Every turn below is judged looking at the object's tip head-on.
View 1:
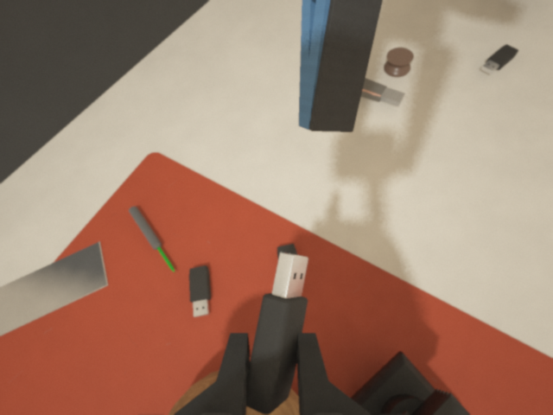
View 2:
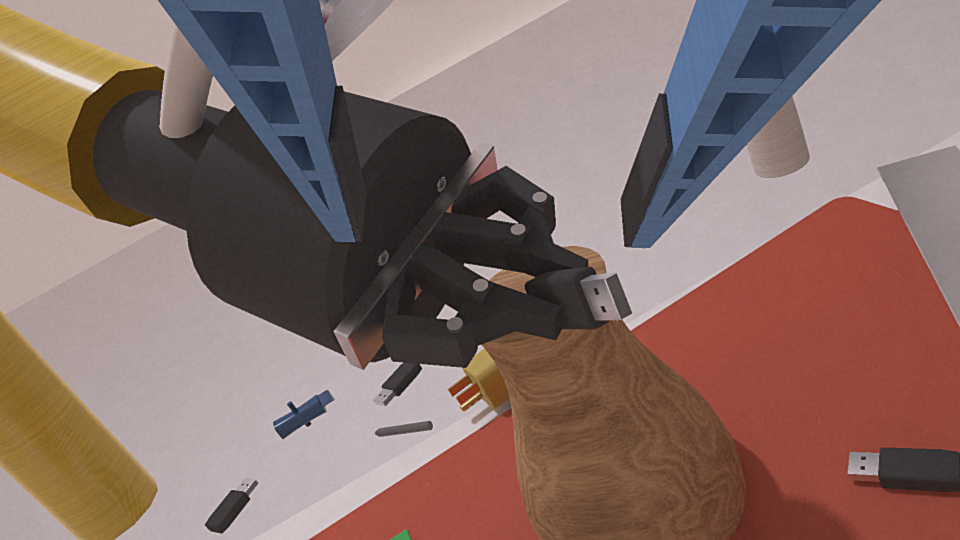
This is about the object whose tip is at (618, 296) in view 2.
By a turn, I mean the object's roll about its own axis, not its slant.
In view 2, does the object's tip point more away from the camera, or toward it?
toward
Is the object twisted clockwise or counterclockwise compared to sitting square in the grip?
clockwise
